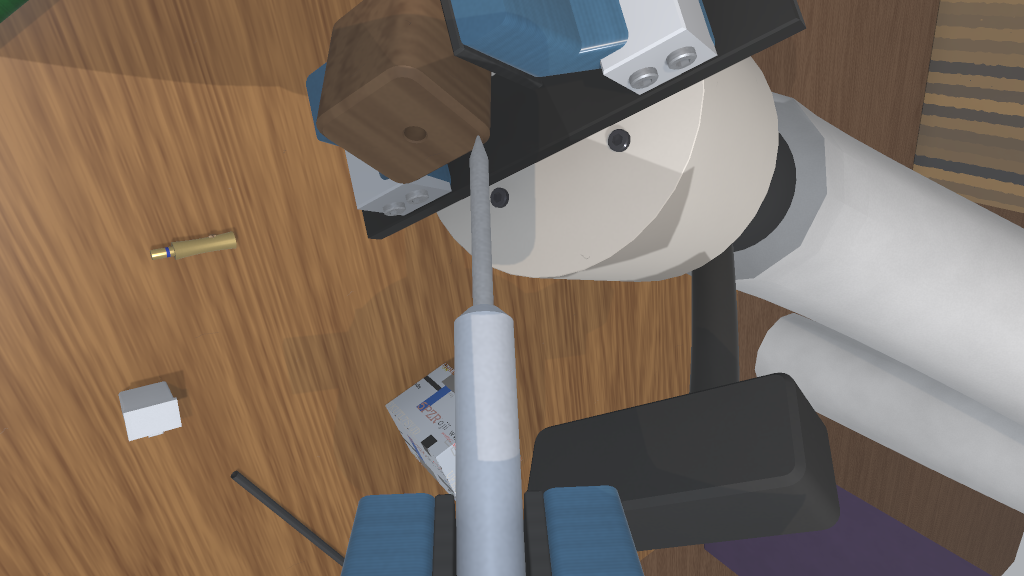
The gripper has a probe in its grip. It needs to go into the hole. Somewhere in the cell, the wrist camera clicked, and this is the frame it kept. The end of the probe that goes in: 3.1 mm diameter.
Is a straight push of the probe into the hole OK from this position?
No. Swing the probe's back end 3° left and 3° toward the camera, pivoting on its tip. Shift the probe 10.7 mm left and 2.7 mm away from the camera. Then guide it straight in.

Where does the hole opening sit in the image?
[415, 134]

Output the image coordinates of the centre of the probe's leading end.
[478, 136]

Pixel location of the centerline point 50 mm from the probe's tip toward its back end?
[486, 428]

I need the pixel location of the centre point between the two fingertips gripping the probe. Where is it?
[489, 524]

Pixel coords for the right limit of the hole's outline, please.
[426, 135]

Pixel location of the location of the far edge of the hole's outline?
[415, 142]

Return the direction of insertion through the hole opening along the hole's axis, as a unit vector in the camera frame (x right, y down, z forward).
[0.00, -0.88, 0.48]

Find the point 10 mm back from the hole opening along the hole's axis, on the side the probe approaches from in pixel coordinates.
[411, 181]

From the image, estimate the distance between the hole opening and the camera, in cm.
12.4 cm

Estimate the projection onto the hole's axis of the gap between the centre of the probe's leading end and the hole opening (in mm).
1.6 mm

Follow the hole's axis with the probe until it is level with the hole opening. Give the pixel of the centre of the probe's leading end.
[478, 129]
